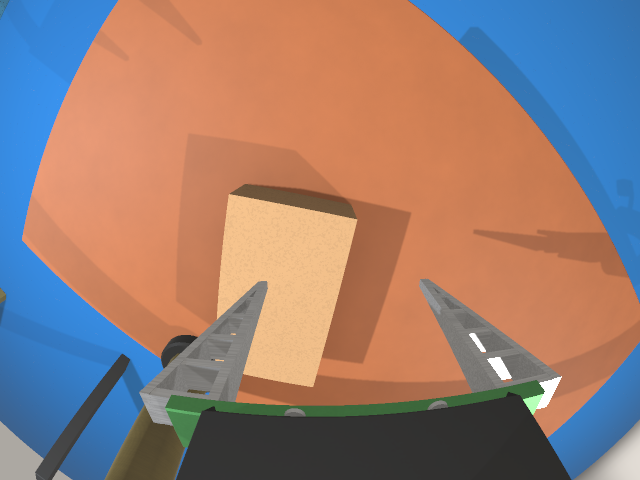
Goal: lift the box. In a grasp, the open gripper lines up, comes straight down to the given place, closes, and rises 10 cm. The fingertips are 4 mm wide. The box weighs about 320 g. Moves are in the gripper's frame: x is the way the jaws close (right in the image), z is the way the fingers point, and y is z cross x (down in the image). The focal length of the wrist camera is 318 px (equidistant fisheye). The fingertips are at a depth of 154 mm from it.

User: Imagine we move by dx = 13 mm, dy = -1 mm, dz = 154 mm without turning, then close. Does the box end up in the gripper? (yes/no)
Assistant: no

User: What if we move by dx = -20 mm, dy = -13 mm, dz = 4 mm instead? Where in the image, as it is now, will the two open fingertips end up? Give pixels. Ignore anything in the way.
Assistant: (228, 257) and (382, 255)

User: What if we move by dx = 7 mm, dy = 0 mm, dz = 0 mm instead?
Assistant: (281, 285) and (432, 282)

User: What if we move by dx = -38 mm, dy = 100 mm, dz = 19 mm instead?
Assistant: (233, 394) and (339, 397)

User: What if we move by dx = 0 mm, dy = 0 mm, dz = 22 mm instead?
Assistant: (273, 267) and (409, 265)

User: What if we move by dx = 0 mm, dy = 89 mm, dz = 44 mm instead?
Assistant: (287, 364) and (388, 362)

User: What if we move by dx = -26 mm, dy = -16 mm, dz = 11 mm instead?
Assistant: (220, 248) and (367, 247)

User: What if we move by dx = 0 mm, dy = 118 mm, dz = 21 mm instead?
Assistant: (287, 411) and (389, 409)
